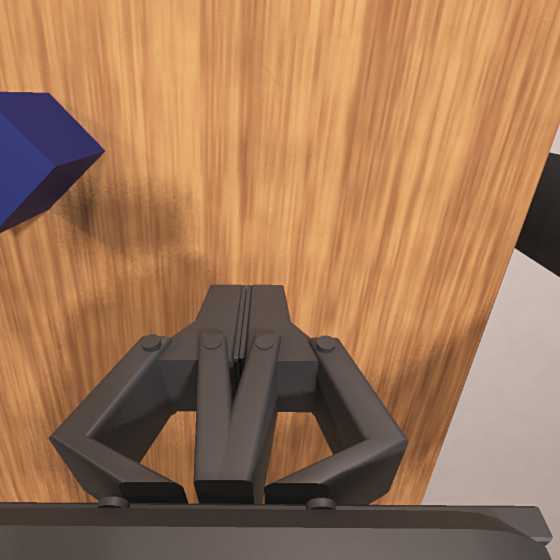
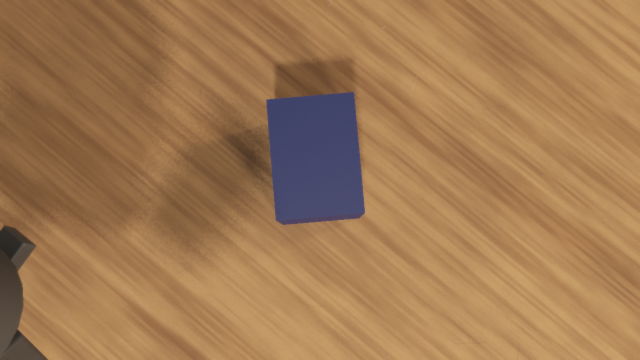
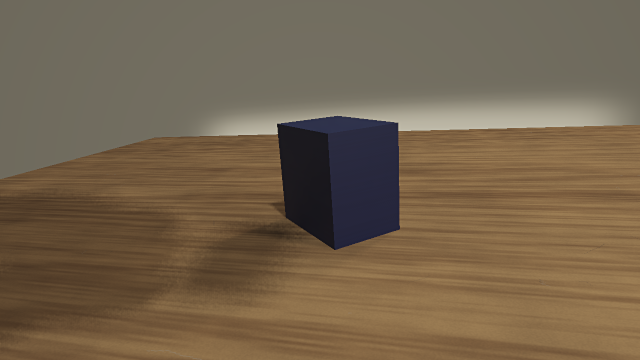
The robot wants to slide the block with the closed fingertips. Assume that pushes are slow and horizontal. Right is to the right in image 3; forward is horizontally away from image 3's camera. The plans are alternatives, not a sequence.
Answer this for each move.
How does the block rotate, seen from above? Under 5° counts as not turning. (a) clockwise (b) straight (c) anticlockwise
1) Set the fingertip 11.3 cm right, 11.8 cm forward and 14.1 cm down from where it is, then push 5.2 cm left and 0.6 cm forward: a
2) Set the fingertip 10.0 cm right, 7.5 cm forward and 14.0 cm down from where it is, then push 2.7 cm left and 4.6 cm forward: c
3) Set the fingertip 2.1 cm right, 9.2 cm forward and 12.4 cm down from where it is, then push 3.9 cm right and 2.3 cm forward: c
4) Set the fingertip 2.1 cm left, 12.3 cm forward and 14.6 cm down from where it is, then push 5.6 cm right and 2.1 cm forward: a
